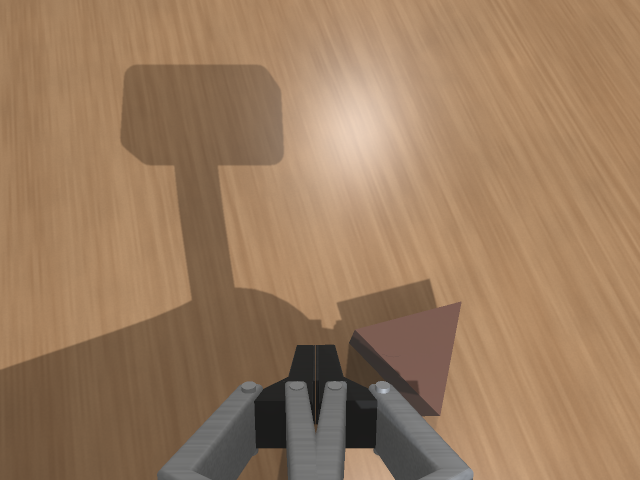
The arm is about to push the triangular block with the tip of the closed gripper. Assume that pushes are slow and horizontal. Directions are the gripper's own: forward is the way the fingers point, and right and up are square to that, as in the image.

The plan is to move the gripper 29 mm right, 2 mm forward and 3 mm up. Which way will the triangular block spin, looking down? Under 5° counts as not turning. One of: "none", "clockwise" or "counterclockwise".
clockwise

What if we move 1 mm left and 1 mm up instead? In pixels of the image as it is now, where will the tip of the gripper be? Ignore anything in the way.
(313, 362)
